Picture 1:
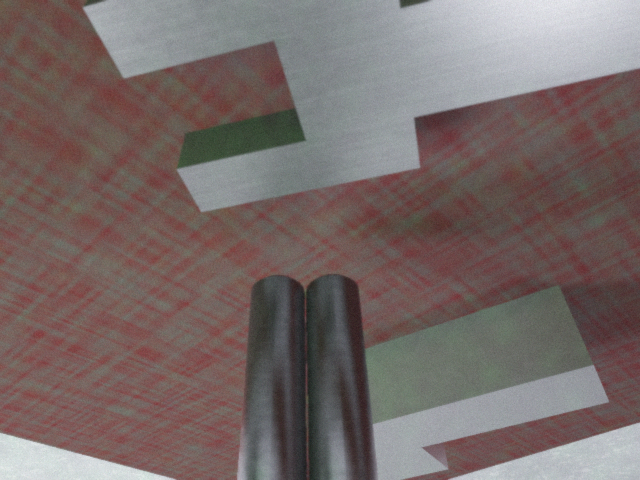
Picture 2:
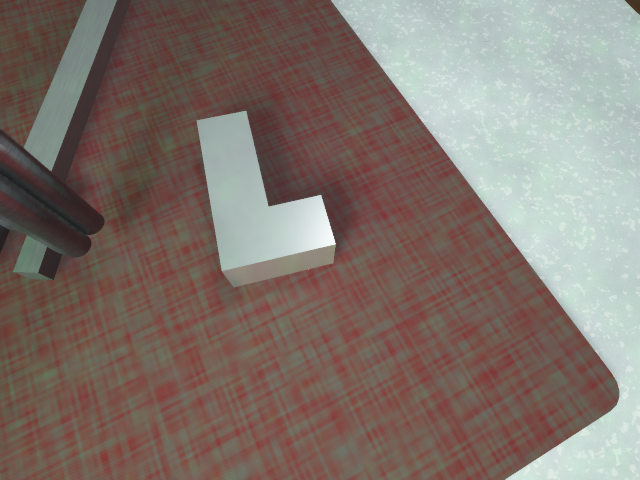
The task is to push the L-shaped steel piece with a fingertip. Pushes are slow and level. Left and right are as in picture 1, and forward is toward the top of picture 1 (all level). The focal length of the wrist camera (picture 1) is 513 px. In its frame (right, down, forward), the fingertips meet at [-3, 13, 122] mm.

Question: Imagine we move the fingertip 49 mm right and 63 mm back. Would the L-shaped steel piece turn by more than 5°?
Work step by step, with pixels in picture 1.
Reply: The push goes from [305, 296] to [459, 407].
In picture 1, it goes mostly right.
The center of mass is at [433, 395]. Projected to the push's height, it's at [438, 421].
The push's line passes above the center of mass.
Pushing right, above the center of mass, turns it clockwise.
Answer: Yes.

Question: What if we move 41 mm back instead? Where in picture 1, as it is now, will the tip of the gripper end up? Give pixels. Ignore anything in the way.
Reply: [308, 379]

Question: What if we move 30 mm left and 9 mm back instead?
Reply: [187, 321]
